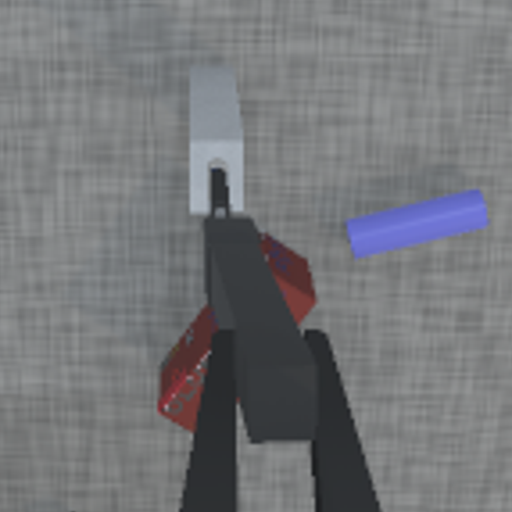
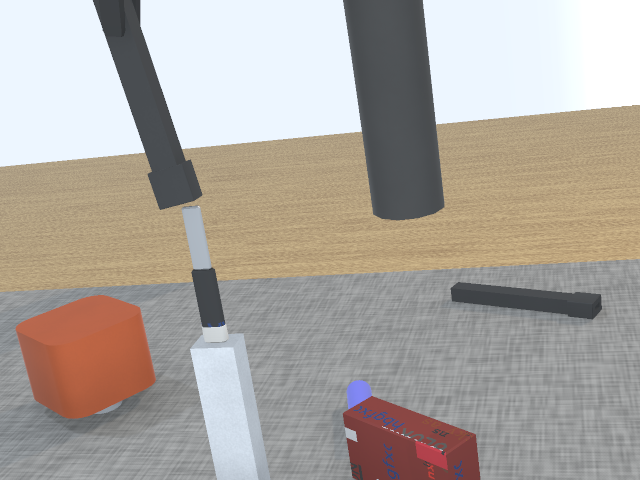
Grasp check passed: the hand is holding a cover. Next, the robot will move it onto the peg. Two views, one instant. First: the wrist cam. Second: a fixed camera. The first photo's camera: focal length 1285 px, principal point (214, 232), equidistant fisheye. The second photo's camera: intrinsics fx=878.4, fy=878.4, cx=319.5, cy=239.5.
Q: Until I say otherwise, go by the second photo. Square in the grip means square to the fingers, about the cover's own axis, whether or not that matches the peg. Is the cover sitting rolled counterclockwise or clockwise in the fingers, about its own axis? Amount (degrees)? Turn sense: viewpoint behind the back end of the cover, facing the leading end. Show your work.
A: Across its leading end, its midline runs from (164, 207) to (198, 198)
Square in the fingers, that would run from (164, 207) to (198, 198)
So it's rolled about 0°
Answer: 0°
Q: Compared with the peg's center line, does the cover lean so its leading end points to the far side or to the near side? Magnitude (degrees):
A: Near side, 7°
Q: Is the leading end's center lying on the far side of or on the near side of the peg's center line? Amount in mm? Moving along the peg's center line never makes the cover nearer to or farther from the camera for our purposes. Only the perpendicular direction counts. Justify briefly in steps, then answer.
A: The second photo: leading end at (181, 202), peg at (190, 206)
The first photo: leading end at (227, 253), peg at (223, 267)
Let g be the gap along the axis, d the offset away from the second photo's camera, and s the offset to the right in the second photo
s ≈ -2.8 mm
In the second photo it looks 1.8 mm out along the axis: 0.97 g + 0.23 d = 1.8
In the first photo it looks 0.9 mm across the axis (right is positive): 0.94 d + 0.34 s = 0.9
Solving: g = 1.4 mm, d = 2.0 mm
Answer: Far side, 2.0 mm
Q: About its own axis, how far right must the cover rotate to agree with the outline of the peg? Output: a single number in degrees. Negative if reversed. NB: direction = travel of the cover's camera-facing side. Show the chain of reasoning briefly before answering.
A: Across its leading end, its midline runs from (164, 207) to (198, 198)
Matched to the peg, that would run from (164, 207) to (198, 198)
So it's rolled about 0°
Answer: 0
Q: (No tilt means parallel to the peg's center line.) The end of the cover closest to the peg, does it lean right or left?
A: It leans right.
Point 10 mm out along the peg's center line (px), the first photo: (225, 290)
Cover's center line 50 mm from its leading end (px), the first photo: (256, 332)
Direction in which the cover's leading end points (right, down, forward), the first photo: [-0.07, -0.21, 0.98]
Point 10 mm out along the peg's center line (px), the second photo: (184, 178)
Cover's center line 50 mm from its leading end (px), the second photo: (133, 60)
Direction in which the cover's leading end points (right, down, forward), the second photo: [0.29, 0.94, 0.20]
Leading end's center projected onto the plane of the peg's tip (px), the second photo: (182, 206)
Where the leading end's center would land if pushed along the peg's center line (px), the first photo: (227, 250)
